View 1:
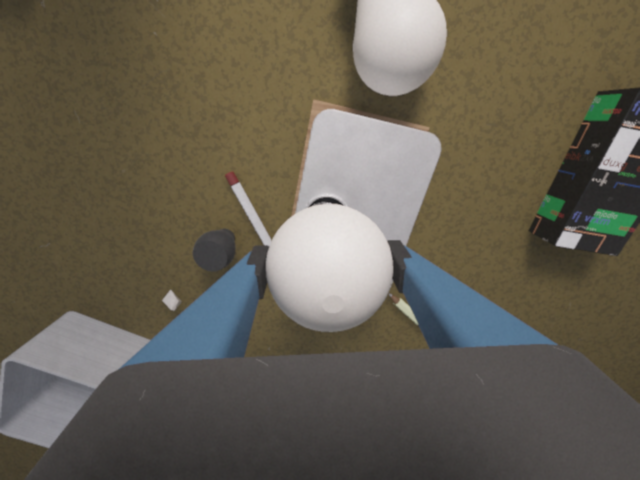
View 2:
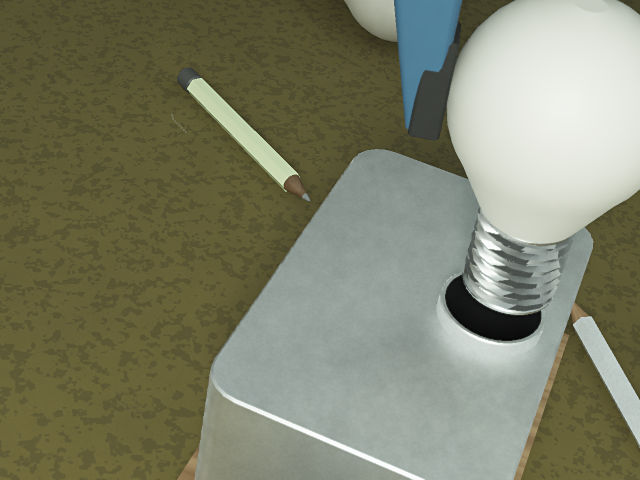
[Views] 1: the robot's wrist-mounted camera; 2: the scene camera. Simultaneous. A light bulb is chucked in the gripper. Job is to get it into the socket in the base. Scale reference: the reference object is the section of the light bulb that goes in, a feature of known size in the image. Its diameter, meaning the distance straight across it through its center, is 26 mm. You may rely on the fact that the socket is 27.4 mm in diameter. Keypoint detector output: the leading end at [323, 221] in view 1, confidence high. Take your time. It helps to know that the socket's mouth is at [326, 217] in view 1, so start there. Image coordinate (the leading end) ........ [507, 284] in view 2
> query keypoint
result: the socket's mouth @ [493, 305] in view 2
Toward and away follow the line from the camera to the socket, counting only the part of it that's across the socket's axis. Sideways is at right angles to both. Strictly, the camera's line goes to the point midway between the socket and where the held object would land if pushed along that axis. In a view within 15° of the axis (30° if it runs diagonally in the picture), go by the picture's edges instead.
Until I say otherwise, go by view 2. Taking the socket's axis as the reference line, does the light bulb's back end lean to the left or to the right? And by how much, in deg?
3° left
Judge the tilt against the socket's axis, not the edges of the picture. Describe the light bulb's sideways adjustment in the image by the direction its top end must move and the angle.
Right, 3°
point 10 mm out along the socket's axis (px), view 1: [326, 222]
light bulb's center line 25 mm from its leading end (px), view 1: [325, 237]
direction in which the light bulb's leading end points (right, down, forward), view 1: [-0.03, -0.40, 0.91]
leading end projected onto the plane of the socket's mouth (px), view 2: [499, 307]
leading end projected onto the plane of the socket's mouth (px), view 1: [323, 217]
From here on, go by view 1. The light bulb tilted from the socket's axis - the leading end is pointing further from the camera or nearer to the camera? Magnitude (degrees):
0°
